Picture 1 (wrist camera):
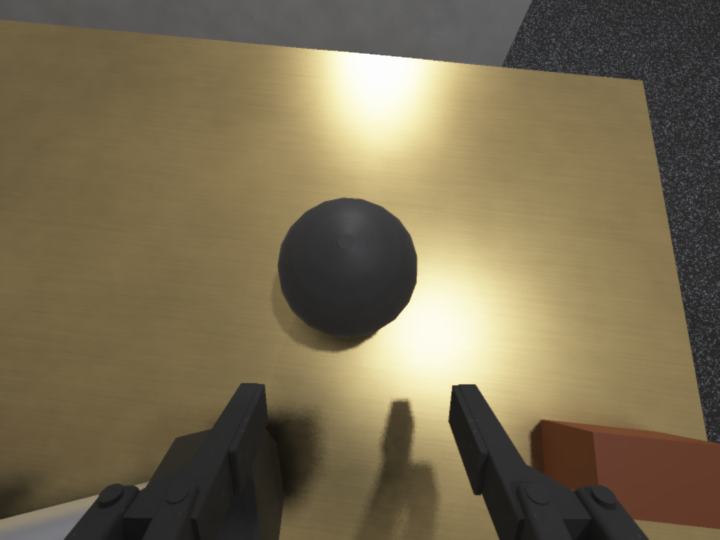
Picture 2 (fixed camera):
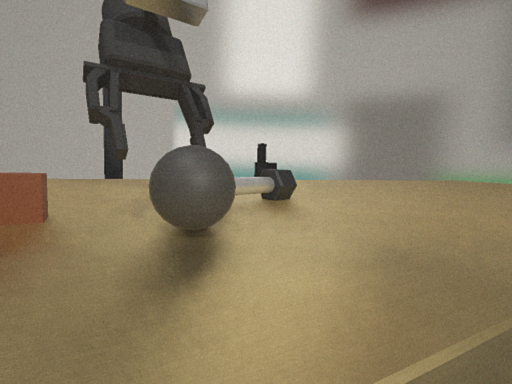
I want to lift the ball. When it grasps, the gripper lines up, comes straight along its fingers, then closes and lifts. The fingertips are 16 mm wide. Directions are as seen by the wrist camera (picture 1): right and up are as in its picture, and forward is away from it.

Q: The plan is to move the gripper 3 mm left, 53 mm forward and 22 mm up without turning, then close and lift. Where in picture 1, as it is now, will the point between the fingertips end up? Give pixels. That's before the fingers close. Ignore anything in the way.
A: (353, 319)

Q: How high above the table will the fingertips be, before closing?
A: 14 mm

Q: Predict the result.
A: A finger catches its edge, and pushes it aside.

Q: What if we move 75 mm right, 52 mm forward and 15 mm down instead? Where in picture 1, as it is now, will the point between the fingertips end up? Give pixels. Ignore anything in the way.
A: (502, 390)

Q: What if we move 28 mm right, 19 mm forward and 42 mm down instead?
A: (426, 484)

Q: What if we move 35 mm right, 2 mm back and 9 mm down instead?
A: (455, 431)

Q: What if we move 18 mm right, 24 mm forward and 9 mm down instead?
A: (400, 400)
